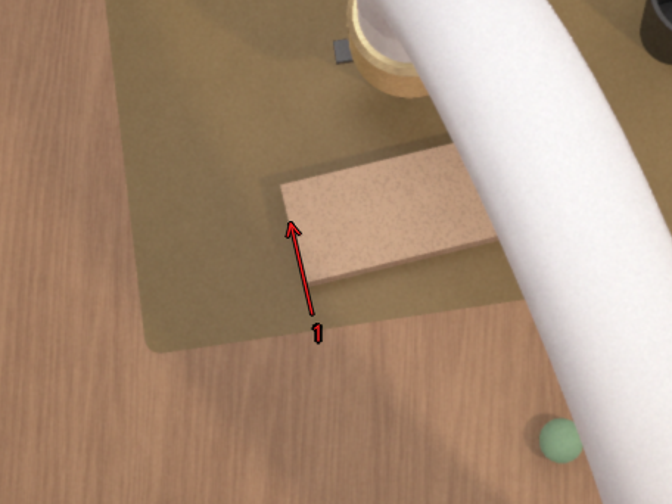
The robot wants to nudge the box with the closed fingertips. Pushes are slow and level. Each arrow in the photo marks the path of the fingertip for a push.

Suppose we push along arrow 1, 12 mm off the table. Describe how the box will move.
It slides, and turns clockwise by about 25° (seen from above).
